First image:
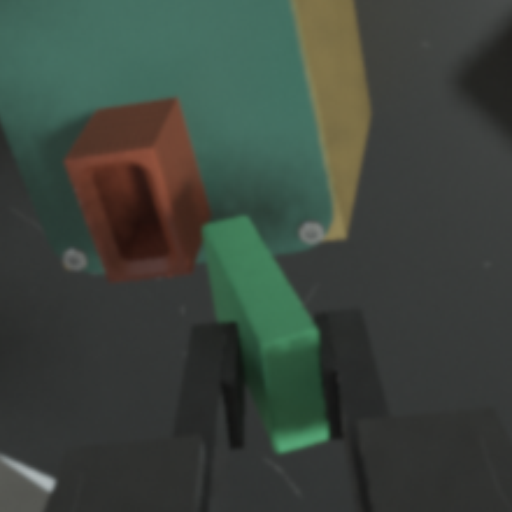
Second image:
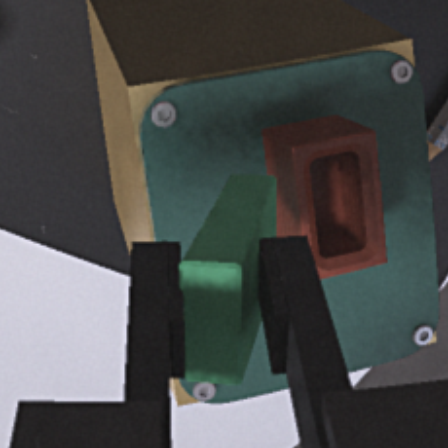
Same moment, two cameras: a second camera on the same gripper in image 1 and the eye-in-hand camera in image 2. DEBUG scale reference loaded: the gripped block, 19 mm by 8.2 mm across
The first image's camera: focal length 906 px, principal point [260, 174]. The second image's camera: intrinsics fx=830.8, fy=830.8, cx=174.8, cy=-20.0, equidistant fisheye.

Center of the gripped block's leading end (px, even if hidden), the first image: [231, 267]
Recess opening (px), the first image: [129, 220]
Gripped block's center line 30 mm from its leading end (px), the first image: [280, 362]
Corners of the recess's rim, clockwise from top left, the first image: [86, 175], [139, 168], [170, 262], [119, 268]
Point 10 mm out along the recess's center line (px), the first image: [115, 250]
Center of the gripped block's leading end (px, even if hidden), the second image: [253, 224]
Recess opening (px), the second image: [342, 207]
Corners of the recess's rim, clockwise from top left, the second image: [311, 161], [361, 151], [371, 251], [322, 263]
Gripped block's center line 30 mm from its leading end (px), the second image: [221, 300]
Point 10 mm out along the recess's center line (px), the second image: [361, 221]
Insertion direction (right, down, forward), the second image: [-0.17, 0.01, 0.99]
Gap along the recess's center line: 12.4 mm
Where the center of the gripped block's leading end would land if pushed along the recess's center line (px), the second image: [236, 206]
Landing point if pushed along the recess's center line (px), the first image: [241, 228]
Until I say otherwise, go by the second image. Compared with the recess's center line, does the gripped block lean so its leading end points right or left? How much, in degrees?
Right, 23°
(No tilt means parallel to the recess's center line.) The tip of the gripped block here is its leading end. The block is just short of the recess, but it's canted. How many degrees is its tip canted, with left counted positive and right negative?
-23°
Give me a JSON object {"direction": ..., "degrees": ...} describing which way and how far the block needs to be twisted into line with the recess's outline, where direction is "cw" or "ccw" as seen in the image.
{"direction": "ccw", "degrees": 6}
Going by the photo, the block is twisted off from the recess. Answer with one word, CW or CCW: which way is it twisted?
CW
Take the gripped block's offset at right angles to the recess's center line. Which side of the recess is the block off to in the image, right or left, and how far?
Left, 21.4 mm
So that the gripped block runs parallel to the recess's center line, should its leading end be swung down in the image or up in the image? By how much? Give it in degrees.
Down, 6°
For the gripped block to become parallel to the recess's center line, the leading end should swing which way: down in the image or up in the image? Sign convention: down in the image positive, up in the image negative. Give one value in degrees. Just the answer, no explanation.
6
